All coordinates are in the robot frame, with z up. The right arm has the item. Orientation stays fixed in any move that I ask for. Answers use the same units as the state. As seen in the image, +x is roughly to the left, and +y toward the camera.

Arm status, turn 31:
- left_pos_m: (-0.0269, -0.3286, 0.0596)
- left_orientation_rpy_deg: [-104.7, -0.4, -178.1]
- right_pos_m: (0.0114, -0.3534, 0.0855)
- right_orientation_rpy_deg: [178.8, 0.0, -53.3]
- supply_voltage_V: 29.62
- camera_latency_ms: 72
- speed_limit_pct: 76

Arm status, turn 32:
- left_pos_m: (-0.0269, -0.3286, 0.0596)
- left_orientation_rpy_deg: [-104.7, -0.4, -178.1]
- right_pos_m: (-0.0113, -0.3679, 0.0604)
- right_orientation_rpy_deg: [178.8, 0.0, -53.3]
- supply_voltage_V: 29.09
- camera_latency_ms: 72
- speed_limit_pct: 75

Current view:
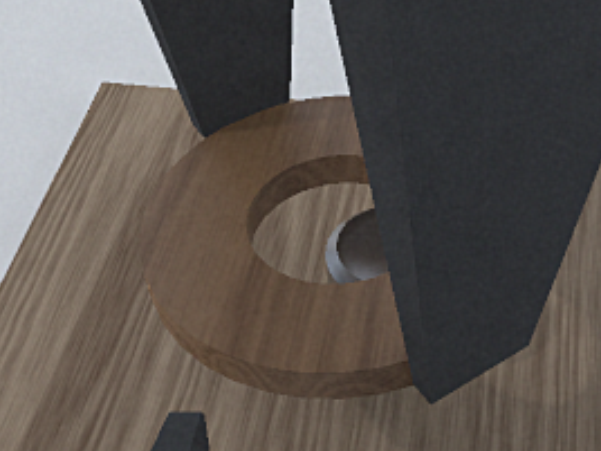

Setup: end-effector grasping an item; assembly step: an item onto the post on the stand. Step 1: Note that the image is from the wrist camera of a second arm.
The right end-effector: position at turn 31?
(0.0114, -0.3534, 0.0855)

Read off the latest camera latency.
72 ms

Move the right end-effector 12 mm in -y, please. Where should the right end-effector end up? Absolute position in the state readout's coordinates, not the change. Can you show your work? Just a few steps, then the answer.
Now at (-0.0113, -0.3679, 0.0604)
Move by (0.0000, -0.0120, 0.0000)
x: -0.0113 + 0.0000 = -0.0113
y: -0.3679 - 0.0120 = -0.3799
z: 0.0604 + 0.0000 = 0.0604
Final answer: (-0.0113, -0.3799, 0.0604)
